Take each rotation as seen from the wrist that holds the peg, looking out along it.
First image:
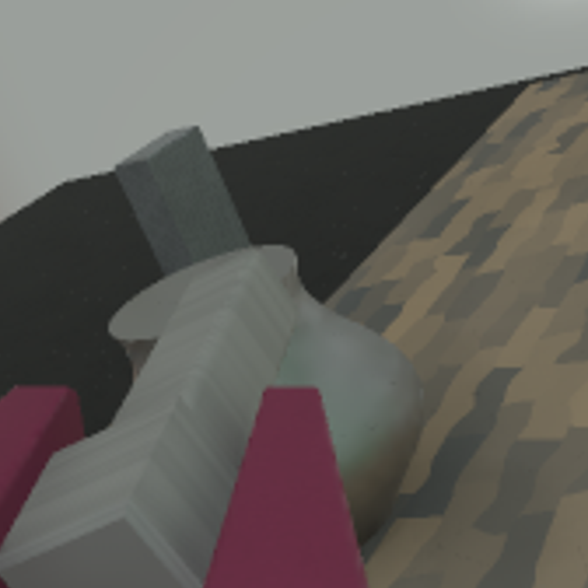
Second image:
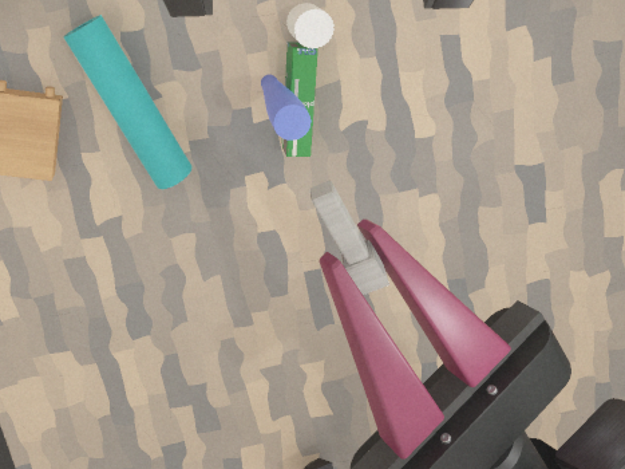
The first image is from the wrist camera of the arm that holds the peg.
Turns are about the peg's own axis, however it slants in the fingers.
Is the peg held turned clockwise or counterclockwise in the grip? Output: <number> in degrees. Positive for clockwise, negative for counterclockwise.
-28
